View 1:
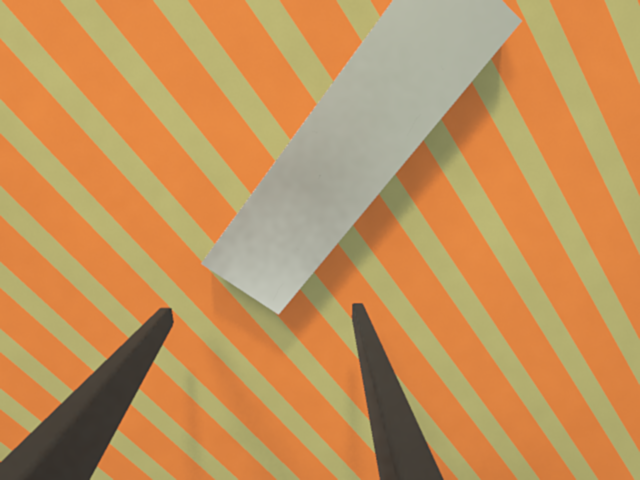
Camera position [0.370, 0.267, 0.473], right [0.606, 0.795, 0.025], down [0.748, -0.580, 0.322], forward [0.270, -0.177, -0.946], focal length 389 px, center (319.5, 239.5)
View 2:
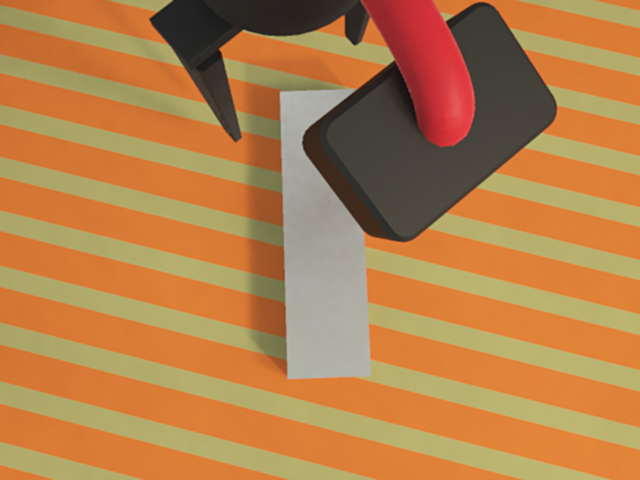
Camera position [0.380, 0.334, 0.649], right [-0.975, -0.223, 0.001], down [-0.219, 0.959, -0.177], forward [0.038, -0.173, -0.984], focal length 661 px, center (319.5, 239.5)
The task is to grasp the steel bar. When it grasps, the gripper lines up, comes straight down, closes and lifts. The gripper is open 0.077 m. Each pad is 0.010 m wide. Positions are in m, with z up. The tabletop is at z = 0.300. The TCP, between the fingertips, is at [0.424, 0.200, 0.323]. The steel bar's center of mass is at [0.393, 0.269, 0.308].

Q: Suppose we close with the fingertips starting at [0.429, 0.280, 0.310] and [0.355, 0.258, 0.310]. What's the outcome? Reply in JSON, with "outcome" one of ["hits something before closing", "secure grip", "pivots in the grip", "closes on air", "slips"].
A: {"outcome": "secure grip"}
